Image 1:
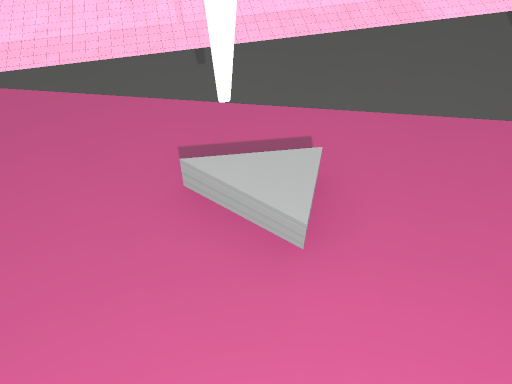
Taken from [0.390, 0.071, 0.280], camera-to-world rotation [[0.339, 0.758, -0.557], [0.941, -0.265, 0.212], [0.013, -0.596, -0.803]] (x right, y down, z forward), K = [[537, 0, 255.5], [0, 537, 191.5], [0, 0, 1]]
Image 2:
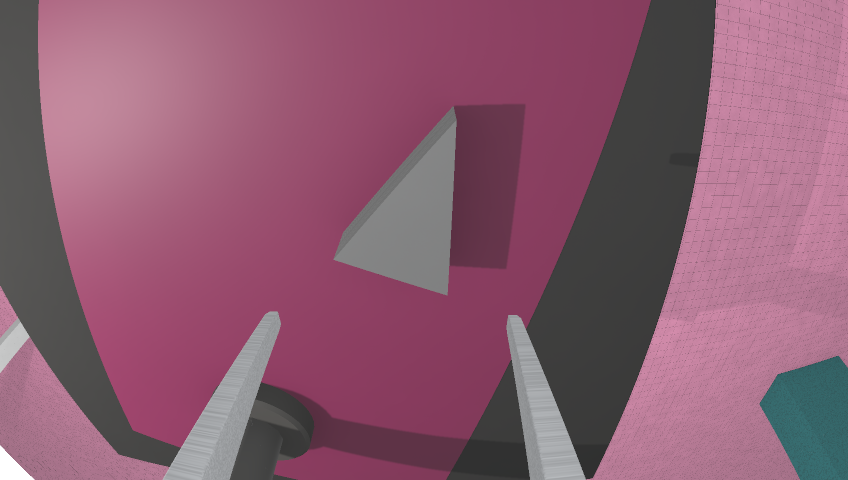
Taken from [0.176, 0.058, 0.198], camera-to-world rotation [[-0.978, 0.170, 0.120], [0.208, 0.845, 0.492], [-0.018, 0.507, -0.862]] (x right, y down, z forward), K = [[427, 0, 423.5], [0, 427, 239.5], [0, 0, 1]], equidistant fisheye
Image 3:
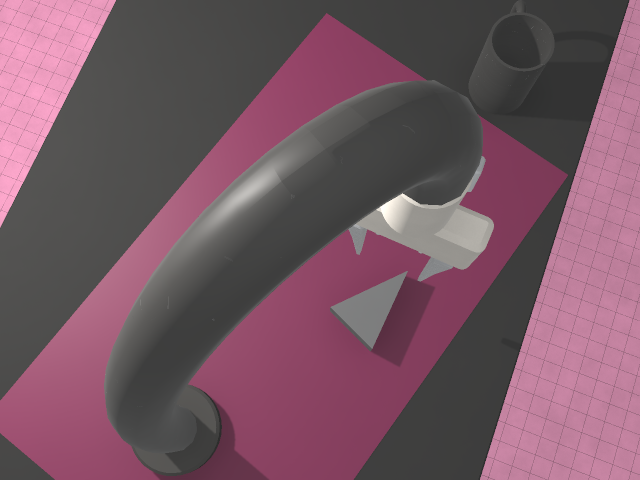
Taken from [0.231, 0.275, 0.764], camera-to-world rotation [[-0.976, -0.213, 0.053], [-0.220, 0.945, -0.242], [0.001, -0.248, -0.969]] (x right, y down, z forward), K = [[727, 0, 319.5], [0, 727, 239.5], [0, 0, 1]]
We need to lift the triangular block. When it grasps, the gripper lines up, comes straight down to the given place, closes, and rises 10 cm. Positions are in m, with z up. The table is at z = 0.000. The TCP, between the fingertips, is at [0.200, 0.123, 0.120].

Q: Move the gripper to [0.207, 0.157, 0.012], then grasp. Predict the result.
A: A finger hits the triangular block on the way in.
